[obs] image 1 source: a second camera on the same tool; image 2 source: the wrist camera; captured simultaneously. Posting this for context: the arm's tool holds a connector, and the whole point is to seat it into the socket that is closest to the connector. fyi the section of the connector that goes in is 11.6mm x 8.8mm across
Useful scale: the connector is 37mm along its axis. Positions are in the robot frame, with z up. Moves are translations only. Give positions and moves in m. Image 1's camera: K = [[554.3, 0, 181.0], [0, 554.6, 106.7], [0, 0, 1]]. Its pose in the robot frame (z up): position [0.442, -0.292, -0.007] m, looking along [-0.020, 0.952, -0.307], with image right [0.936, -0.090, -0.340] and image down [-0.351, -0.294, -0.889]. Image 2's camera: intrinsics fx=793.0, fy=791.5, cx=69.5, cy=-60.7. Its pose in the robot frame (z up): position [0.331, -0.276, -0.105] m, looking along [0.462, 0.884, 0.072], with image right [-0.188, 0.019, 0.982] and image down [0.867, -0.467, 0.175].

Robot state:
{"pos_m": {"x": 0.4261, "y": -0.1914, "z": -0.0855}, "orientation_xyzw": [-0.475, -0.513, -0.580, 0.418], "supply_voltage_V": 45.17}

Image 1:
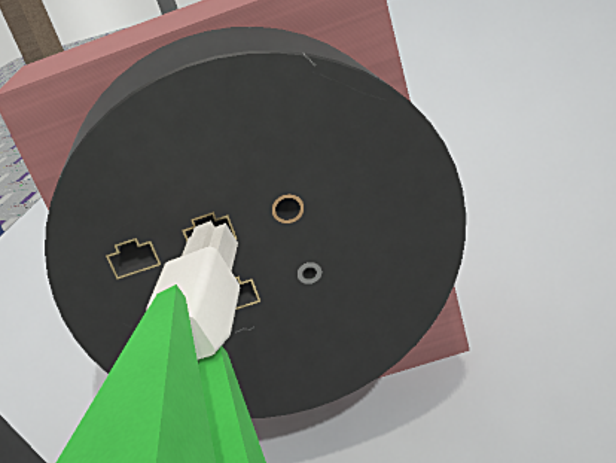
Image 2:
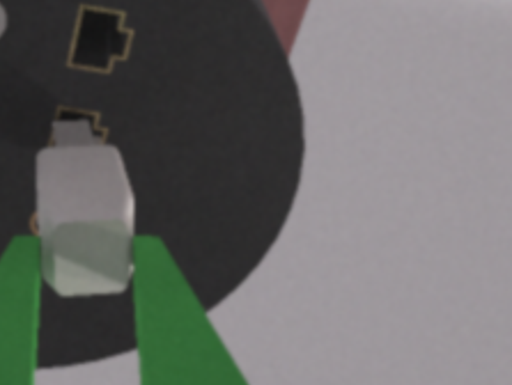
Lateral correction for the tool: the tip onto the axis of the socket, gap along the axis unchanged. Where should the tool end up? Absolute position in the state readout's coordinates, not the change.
{"x": 0.4254, "y": -0.1914, "z": -0.0855}
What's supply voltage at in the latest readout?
45.17 V
